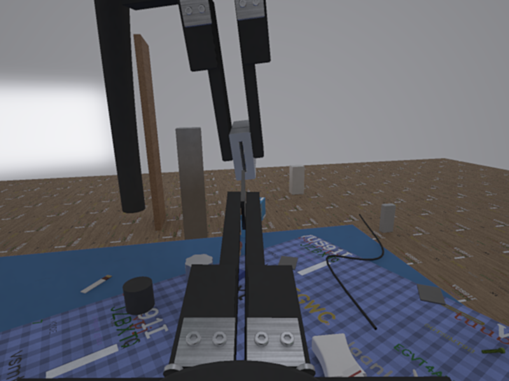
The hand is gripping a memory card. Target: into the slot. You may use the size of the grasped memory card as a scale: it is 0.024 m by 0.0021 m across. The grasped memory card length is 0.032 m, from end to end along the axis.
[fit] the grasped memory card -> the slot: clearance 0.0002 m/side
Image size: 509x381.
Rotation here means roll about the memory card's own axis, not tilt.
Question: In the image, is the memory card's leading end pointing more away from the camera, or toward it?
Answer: away
